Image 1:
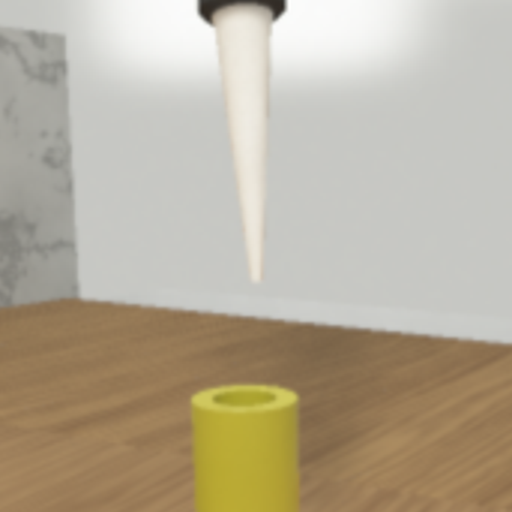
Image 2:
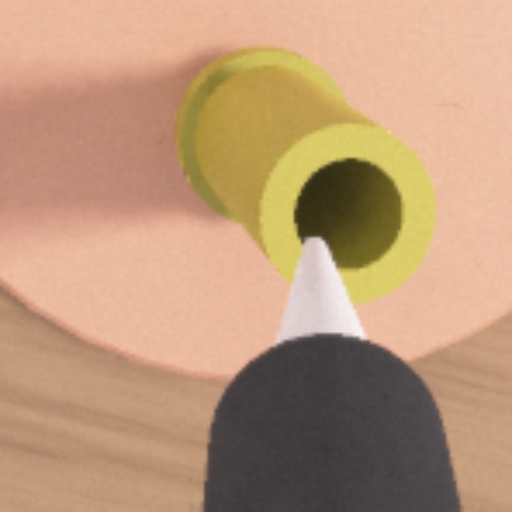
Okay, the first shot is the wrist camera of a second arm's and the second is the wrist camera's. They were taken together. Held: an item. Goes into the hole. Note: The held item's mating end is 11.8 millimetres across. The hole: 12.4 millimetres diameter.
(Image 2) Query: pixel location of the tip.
(314, 248)
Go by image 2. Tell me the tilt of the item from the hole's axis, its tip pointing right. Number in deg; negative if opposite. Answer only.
10
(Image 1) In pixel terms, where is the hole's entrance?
(244, 397)
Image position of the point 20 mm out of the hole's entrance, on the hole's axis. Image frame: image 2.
(390, 252)
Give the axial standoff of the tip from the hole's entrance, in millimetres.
21
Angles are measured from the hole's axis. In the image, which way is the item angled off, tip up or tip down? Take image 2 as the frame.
Tip up
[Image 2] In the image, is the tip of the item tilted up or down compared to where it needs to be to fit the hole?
up
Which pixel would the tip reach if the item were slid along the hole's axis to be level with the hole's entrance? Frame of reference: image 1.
(258, 388)
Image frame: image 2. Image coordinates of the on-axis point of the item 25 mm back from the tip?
(319, 329)
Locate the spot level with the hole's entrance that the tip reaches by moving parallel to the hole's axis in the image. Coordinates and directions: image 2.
(277, 208)
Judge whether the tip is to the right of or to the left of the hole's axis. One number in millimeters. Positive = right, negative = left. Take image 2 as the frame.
-8
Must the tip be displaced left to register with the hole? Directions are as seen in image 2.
No
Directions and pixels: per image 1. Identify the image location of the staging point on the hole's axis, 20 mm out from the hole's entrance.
(241, 292)
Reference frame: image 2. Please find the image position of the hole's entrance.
(349, 214)
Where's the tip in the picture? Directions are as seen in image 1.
(256, 281)
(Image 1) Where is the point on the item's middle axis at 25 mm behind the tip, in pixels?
(249, 152)
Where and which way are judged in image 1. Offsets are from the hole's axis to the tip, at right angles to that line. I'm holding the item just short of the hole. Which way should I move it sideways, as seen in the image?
Left.
